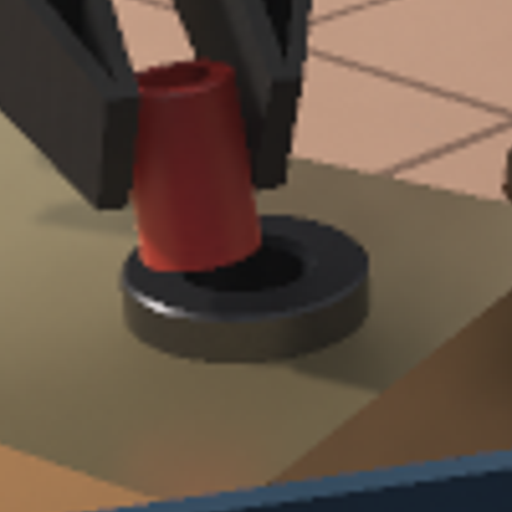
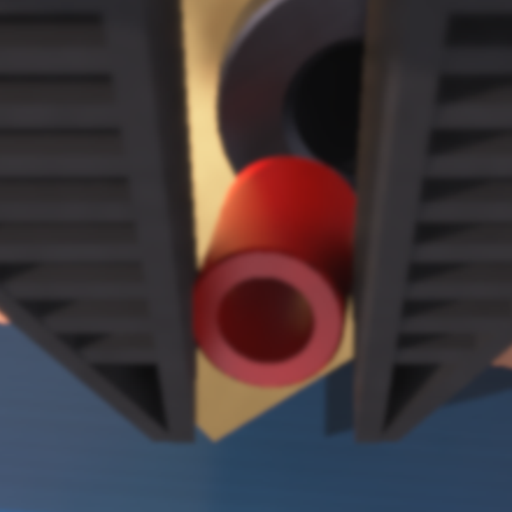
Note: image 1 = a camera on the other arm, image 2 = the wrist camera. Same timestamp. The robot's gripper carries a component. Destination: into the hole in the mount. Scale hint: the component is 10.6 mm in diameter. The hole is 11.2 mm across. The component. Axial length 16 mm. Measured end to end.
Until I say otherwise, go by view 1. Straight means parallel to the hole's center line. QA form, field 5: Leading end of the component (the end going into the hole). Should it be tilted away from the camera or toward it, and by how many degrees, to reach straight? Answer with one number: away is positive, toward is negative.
4°
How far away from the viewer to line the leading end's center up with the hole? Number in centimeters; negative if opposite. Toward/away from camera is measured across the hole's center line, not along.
0.76
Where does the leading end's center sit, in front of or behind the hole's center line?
In front
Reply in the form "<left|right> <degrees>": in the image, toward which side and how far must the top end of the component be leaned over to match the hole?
right 6
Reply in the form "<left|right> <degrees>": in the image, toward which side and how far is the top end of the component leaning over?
left 6
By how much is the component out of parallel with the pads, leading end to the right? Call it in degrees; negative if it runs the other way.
7
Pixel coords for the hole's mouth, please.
(244, 262)
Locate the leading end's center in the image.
(202, 248)
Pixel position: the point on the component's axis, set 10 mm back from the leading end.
(183, 140)
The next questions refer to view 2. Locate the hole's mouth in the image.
(367, 116)
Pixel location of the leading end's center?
(291, 223)
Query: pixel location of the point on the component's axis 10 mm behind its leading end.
(275, 282)
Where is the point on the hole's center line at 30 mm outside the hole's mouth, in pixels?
(375, 342)
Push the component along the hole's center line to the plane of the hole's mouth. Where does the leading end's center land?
(292, 190)
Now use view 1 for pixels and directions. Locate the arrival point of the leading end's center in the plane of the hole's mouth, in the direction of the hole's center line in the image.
(205, 300)
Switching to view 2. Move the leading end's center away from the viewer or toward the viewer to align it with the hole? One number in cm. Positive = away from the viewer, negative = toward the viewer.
-0.63
